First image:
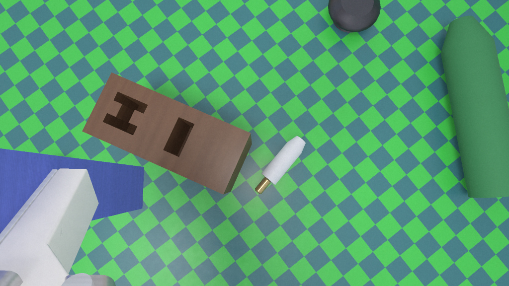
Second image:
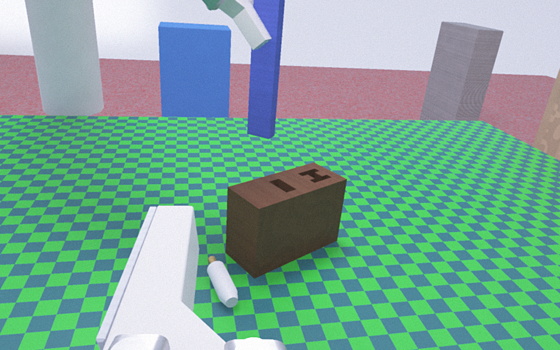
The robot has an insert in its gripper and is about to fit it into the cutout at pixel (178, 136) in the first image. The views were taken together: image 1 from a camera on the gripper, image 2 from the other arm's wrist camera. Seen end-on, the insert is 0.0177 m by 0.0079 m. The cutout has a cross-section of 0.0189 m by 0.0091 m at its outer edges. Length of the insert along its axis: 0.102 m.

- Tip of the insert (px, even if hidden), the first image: [134, 187]
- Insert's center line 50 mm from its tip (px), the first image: [72, 190]
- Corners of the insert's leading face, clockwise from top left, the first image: [127, 168], [143, 168], [141, 206], [125, 206]
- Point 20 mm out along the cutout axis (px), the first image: [169, 131]
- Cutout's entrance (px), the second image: [282, 185]
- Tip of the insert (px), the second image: [260, 135]
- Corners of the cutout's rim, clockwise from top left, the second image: [268, 181], [278, 178], [296, 189], [286, 192]
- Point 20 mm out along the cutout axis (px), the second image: [284, 158]
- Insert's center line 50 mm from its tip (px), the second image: [265, 63]
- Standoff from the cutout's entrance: 26.9 mm
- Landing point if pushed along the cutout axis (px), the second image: [258, 170]
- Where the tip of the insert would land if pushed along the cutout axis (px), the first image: [153, 186]
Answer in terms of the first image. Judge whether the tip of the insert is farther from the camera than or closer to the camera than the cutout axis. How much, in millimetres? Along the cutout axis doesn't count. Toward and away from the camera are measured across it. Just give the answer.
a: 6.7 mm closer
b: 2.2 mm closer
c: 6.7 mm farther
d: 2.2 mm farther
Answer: c
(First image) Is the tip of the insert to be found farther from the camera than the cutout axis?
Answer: Yes
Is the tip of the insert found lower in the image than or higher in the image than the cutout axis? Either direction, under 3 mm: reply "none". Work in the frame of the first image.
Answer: Lower
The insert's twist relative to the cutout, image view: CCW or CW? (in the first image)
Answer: CCW
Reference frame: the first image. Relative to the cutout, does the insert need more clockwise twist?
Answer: Yes.
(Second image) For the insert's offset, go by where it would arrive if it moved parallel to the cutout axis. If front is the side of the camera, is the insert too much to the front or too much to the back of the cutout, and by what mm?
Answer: Too much to the back, 22.1 mm.
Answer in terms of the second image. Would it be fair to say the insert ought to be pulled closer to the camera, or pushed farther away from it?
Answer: pulled
